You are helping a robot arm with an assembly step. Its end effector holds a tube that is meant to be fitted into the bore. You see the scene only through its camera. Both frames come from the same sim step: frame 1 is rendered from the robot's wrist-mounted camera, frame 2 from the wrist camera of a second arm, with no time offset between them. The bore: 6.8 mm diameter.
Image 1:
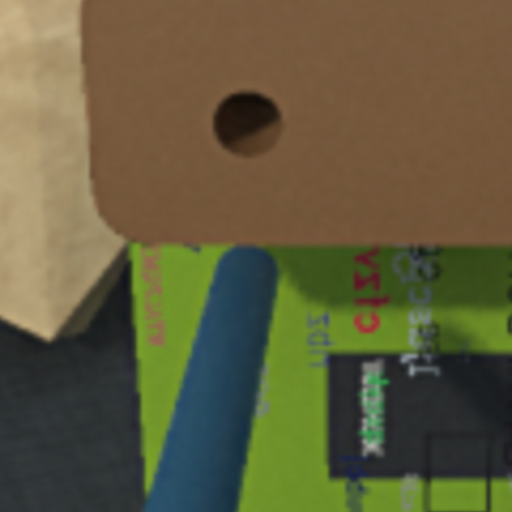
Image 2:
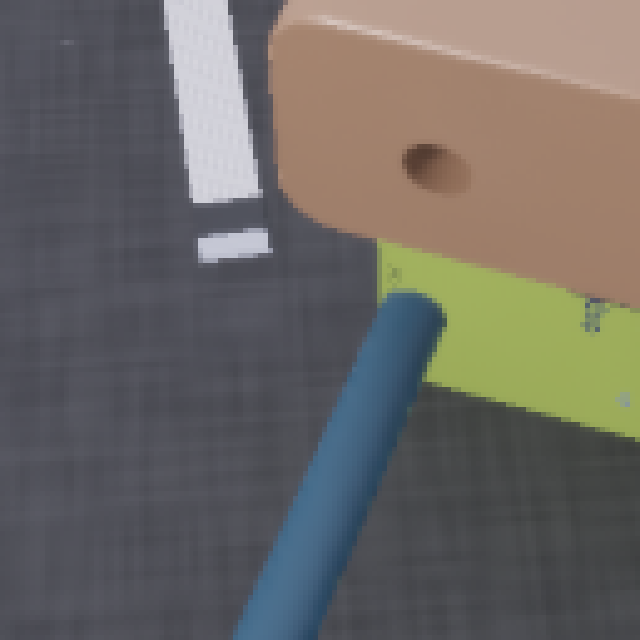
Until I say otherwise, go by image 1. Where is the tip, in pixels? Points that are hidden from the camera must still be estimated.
(247, 275)

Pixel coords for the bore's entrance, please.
(247, 124)

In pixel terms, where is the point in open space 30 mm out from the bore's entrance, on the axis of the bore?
(219, 250)

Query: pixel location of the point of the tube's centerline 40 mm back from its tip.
(203, 461)

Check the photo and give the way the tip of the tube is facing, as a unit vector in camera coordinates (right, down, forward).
[0.00, -0.30, 0.95]

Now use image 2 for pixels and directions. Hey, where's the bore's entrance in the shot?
(437, 170)

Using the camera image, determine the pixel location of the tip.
(414, 313)

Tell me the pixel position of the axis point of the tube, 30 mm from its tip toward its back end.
(302, 573)

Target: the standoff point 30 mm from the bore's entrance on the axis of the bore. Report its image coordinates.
(325, 442)

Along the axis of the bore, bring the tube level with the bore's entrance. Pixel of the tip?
(436, 256)

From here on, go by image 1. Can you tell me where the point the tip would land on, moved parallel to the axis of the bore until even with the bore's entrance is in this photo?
(252, 246)

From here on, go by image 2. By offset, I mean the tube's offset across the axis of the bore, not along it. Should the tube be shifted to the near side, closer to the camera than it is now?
Yes

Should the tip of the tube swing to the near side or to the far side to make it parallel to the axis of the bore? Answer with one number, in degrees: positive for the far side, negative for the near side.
-5

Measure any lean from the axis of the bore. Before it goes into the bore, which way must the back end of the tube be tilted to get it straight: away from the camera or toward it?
The back end must be tilted 5° away from the camera.

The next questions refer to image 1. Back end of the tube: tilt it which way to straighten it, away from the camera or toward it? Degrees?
Away from the camera, 5°

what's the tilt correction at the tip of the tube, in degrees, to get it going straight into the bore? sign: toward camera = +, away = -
+5°
